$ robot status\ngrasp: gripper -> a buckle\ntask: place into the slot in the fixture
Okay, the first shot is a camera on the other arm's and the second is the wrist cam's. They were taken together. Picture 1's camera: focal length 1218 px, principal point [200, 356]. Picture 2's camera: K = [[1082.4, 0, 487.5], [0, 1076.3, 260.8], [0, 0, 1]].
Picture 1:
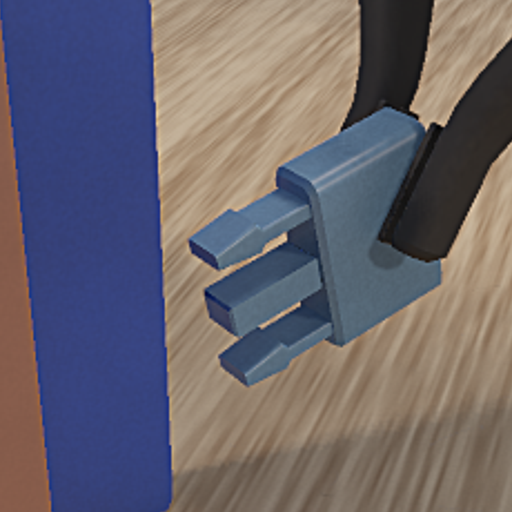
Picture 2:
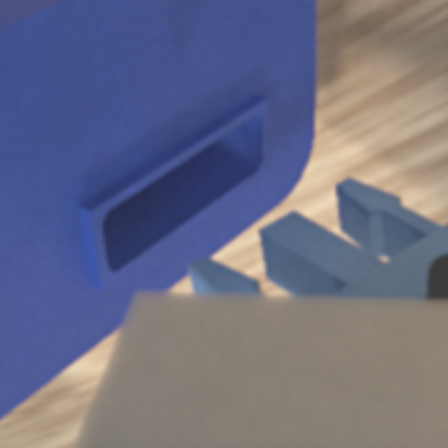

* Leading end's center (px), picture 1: [218, 315]
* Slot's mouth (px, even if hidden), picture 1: [134, 317]
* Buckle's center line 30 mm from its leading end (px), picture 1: [365, 227]
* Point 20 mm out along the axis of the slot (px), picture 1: [247, 288]
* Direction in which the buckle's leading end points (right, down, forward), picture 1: [-0.81, 0.49, -0.33]
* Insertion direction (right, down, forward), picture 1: [-0.89, 0.24, -0.39]
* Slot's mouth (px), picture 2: [190, 188]
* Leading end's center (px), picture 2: [277, 243]
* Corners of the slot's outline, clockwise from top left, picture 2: [100, 215], [262, 110], [263, 167], [109, 277]
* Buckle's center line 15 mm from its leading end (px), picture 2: [358, 291]
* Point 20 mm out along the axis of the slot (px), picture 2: [320, 244]
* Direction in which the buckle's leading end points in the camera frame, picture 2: [-0.74, -0.40, 0.54]
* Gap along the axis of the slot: 12.7 mm
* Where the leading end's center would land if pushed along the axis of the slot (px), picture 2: [198, 208]
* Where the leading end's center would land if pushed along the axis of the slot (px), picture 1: [144, 333]
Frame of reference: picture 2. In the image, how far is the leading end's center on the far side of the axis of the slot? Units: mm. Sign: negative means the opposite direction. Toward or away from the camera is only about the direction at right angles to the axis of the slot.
3.5
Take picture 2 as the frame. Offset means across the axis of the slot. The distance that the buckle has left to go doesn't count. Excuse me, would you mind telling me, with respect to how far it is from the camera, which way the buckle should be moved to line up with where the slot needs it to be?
Nearer the camera
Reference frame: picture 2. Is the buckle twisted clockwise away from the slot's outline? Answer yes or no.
No
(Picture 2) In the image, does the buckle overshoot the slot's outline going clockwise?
No.
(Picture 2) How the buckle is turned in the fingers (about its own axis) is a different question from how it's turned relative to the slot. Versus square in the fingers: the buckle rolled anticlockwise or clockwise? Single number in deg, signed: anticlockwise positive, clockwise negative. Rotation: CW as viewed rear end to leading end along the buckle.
1
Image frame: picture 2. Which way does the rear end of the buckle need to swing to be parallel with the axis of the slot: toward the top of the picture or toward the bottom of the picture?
Up
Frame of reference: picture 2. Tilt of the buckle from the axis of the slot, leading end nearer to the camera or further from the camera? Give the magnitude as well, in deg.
Further, 14°
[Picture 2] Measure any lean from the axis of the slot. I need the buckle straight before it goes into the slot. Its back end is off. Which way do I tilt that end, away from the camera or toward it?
Away from the camera.
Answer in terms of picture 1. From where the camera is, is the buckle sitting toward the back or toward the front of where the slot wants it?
front
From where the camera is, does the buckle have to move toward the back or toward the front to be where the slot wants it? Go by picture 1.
back
